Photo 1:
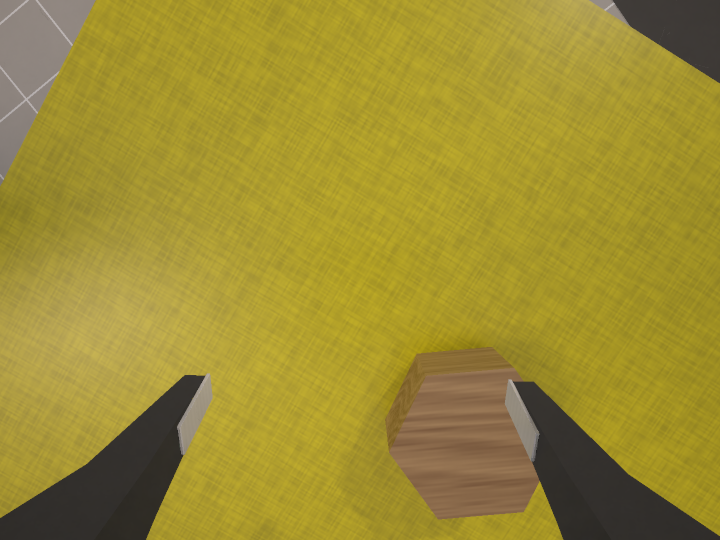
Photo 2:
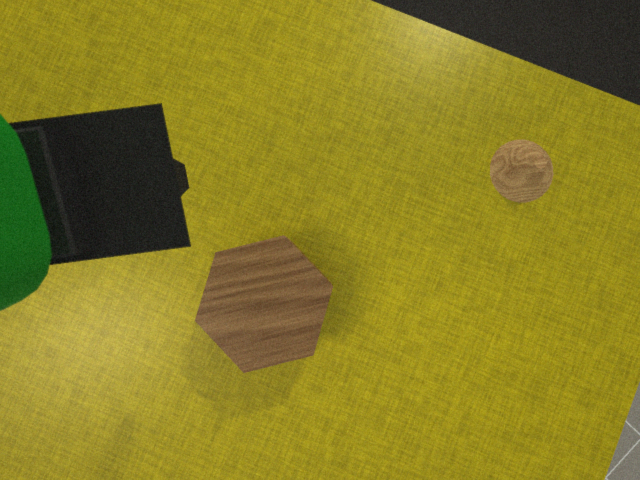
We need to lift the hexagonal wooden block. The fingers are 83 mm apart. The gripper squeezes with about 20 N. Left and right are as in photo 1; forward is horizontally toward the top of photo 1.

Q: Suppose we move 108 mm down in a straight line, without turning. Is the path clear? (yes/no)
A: yes
